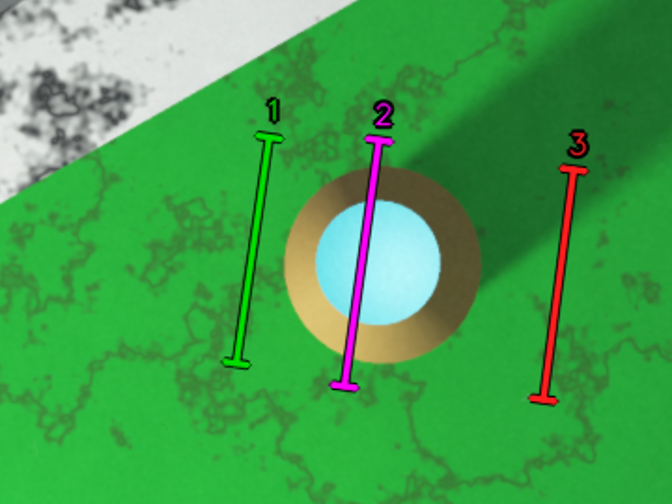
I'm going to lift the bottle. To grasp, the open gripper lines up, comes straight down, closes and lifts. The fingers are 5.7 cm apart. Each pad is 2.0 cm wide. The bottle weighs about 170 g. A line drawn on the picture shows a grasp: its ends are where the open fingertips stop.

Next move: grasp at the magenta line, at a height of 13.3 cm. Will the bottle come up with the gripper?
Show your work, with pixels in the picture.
Open fingertips: (344, 386) and (379, 140)
Way in: clear.
The fingers overlap it by 0.4 cm from their tips.
Width at the pads: 2.7 cm
Once gripped, the pads press on it head-on.
Weight: about 170 g
Center of mass: (386, 265), 0.4 cm horizontally from the middle of where it's gripped
The pads can hold that.
Answer: Yes.
